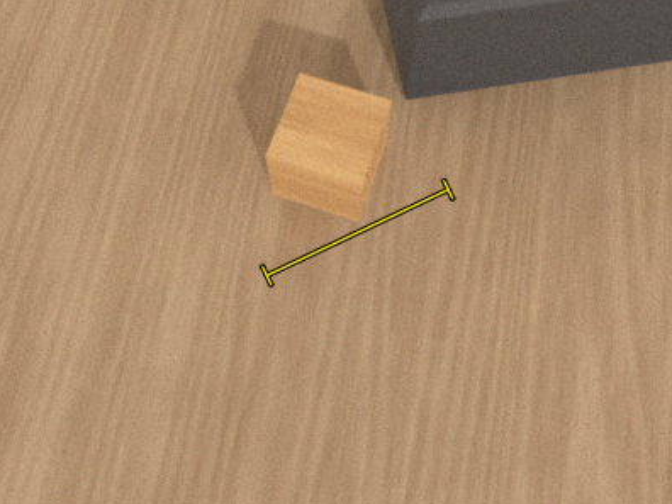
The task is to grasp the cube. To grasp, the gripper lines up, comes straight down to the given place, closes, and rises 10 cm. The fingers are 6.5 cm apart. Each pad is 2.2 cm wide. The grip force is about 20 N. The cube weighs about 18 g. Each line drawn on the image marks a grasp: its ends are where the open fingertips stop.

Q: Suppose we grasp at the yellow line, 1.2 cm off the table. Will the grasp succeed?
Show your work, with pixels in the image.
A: Open fingertips: [266, 275] and [448, 189]
Way in: clear.
The fingers overlap it by 1.9 cm from their tips.
They meet a corner or a slope.
That's too steep for friction to hold.
Answer: No.
